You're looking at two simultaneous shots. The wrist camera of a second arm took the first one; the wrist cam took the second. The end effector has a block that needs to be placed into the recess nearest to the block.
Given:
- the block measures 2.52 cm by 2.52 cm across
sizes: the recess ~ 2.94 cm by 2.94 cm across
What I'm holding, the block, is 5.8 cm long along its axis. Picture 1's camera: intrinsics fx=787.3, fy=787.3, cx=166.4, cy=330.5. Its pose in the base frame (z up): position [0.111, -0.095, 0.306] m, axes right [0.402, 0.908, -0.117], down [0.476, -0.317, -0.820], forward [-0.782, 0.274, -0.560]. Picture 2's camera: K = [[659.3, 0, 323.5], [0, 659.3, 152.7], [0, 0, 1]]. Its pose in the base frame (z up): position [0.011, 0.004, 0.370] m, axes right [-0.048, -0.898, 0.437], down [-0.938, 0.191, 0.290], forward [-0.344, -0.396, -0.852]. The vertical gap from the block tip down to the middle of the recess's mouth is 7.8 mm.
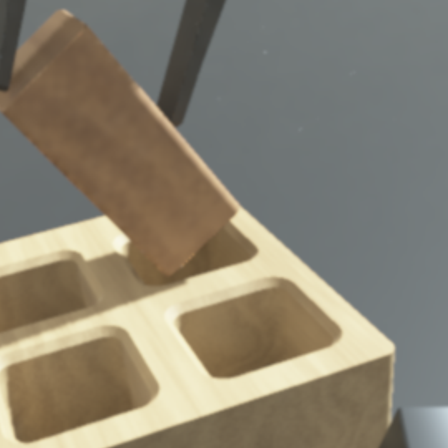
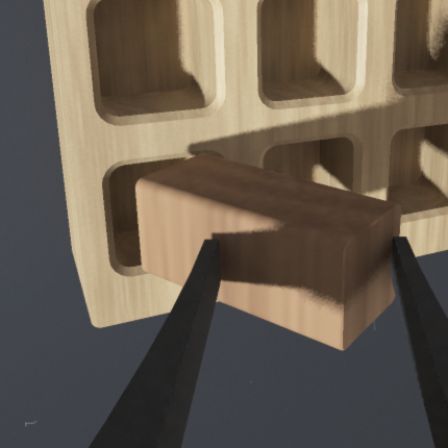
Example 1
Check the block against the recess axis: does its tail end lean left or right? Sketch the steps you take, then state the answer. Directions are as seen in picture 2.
Leading end at (174,210)
50 mm back along its center line: (341,265)
If it were straight, that would be at (238,304)
The difference has a component of 121.2 px right
At about 4.59 px/mm, that's 121.2 / 4.59 = 26.4 mm
Its tail end leans asin(26.4 / 50) = 32° that way, so its leading end points left
So: Right
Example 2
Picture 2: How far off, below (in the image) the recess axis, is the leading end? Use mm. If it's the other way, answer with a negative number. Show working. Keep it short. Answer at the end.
Leading end at (174,210), recess at (169,213)
Gap along the axis ≈ 7.8 mm
Pushed straight in, it lands at (167,199)
Its miss has a component of 14.0 px up in the image
Scale that way ≈ 3.45 px/mm
Offset = 14.0 / 3.45 = 4.1 mm
So: -4.1
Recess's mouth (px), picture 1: (183,246)
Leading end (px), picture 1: (187,225)
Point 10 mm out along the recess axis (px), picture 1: (179,212)
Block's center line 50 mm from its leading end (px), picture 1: (56,83)
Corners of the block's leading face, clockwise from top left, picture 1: (138,240), (203,177), (241,209), (169,278)
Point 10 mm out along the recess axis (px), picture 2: (179,227)
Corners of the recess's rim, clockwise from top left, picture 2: (108,169), (220,154), (224,252), (118,273)
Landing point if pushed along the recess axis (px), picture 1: (190,252)
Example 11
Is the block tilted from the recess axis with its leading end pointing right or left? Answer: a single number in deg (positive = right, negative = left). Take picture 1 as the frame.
30
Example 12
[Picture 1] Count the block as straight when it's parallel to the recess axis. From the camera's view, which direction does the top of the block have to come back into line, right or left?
Right
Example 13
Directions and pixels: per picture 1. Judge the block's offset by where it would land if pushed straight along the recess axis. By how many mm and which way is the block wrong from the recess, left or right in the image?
1.6 mm right
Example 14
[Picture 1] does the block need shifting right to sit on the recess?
no
